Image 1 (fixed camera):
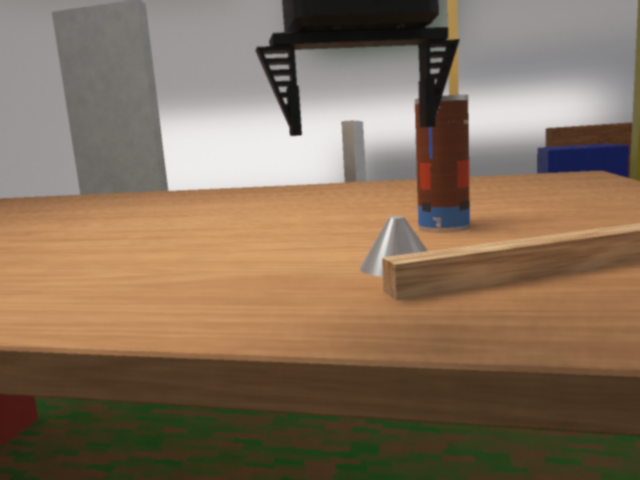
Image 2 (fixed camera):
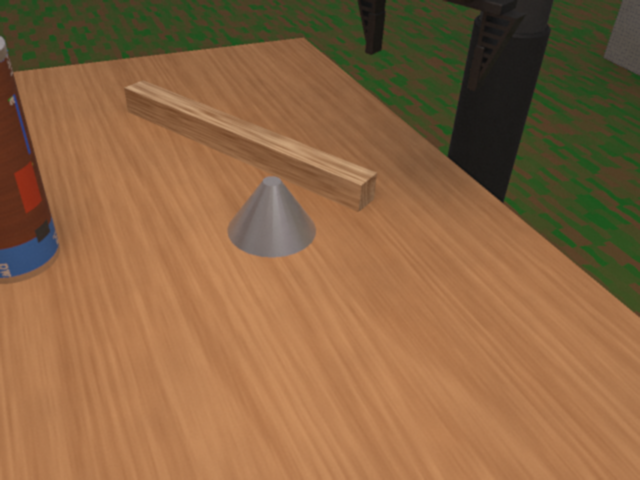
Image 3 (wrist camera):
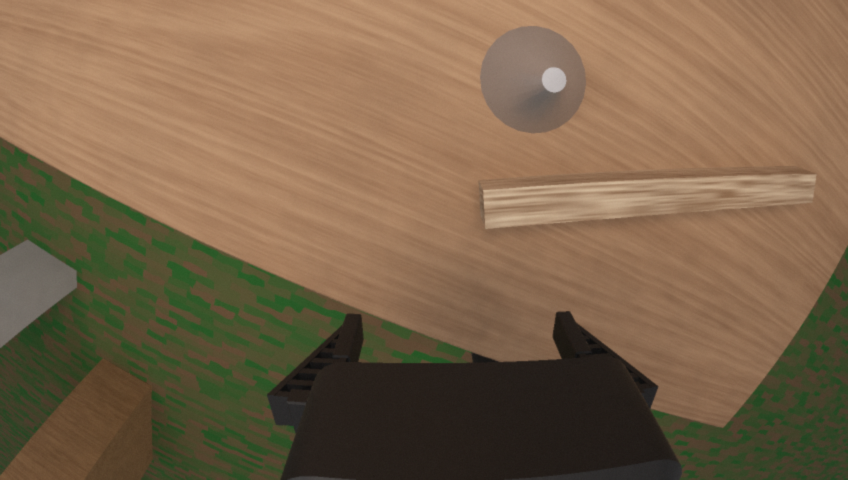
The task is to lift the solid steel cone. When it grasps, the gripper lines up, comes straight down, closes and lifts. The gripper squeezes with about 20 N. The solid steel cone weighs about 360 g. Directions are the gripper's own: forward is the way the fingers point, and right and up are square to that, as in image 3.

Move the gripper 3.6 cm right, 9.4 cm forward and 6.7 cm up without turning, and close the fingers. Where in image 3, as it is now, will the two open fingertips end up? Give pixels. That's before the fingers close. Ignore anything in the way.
[452, 117] and [581, 121]

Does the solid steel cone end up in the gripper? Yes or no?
No

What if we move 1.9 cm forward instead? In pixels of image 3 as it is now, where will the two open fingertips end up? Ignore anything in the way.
[369, 301] and [542, 299]

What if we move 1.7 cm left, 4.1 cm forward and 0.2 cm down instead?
[339, 280] and [494, 280]
